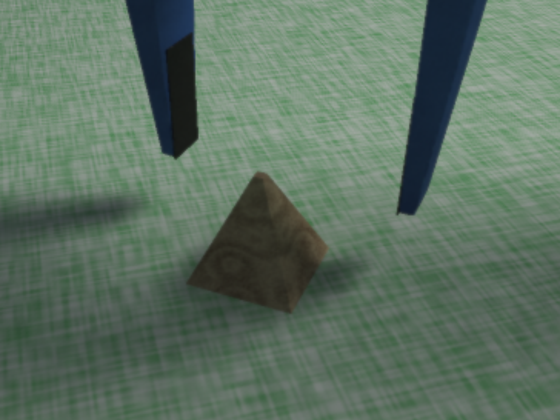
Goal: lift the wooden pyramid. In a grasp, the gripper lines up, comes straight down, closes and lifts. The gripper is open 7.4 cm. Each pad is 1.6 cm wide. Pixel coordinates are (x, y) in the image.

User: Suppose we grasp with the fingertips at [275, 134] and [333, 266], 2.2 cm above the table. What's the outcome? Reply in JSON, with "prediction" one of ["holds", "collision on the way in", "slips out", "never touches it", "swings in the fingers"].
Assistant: {"prediction": "slips out"}
